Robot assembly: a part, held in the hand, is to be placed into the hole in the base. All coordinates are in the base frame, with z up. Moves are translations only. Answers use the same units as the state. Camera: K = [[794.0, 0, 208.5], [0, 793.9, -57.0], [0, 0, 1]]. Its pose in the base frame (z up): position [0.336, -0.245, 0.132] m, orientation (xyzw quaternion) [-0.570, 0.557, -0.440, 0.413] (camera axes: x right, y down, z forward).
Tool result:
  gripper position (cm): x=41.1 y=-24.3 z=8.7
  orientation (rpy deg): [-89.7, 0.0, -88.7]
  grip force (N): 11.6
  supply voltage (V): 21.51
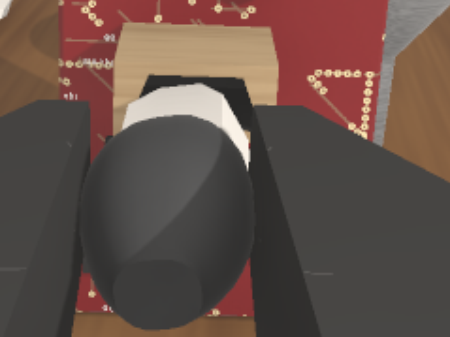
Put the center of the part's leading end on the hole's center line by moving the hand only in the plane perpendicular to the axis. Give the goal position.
x=41.1 y=-24.5 z=8.6
